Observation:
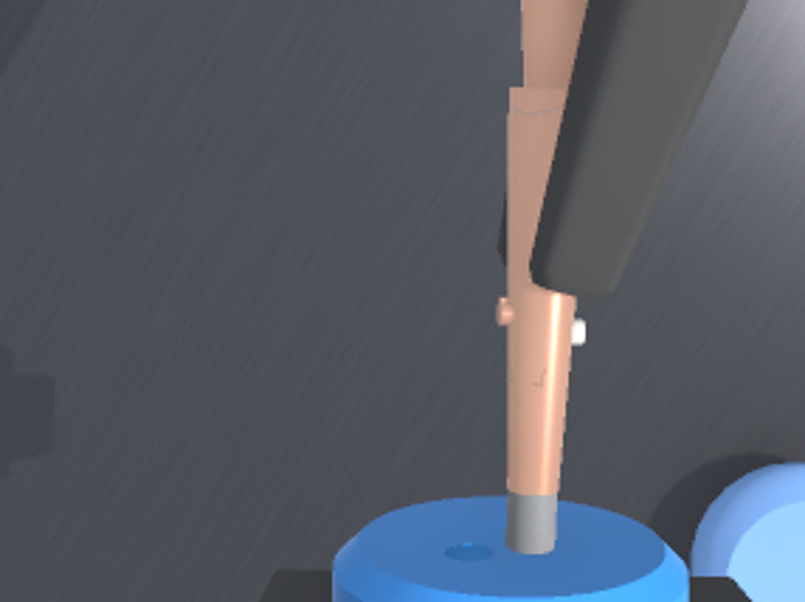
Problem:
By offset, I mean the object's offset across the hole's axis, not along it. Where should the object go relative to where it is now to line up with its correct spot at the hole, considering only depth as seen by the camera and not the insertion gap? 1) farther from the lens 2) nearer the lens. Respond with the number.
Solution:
2
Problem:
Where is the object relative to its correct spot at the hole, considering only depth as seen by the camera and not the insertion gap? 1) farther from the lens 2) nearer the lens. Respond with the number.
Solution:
1
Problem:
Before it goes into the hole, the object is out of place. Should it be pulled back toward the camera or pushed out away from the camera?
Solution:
Pulled back
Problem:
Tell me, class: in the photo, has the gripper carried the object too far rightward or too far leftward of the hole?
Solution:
It has carried it too far rightward.
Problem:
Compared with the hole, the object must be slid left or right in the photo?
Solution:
Left
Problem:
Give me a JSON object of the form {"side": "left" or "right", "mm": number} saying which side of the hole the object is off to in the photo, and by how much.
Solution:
{"side": "right", "mm": 6.4}
